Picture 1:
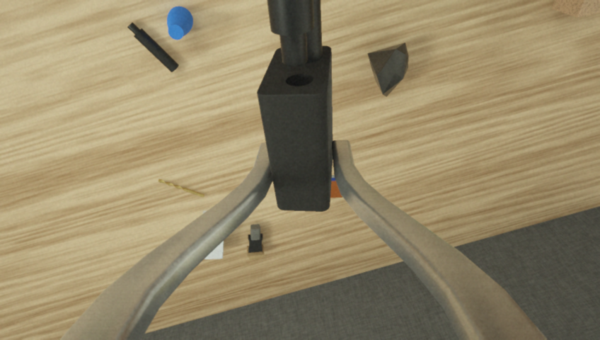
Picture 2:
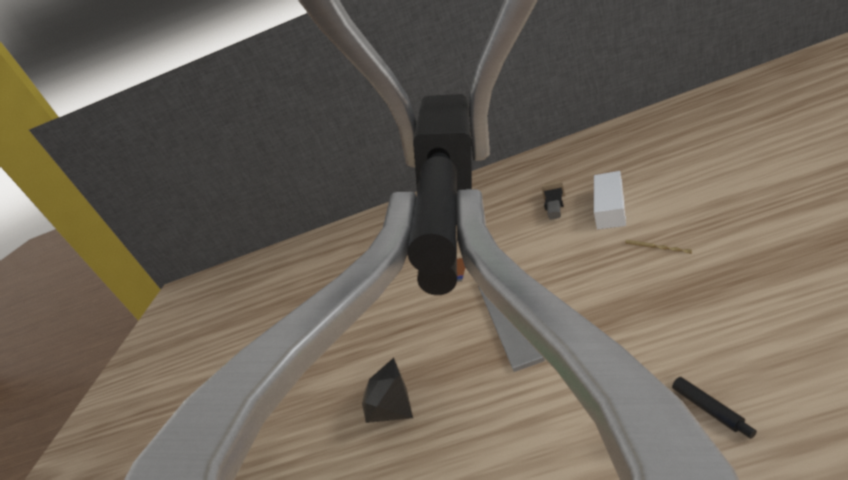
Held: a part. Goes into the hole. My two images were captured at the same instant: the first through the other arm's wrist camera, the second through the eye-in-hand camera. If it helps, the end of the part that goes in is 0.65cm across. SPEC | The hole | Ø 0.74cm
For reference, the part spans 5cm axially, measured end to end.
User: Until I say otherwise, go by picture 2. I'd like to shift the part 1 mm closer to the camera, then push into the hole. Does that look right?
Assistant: No. That move goes the wrong way. Move the part 1 mm farther from the camera. Then slide it straight in.
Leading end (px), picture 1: [295, 61]
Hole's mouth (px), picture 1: [299, 79]
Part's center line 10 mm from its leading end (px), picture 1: [291, 19]
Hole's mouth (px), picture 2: [438, 158]
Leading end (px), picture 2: [439, 162]
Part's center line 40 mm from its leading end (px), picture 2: [433, 230]
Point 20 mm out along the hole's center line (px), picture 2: [436, 186]
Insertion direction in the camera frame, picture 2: [0.05, -0.54, 0.84]
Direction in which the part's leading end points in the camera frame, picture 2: [0.06, -0.53, 0.84]
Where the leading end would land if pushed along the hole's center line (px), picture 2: [439, 155]
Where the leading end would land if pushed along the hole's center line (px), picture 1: [296, 81]
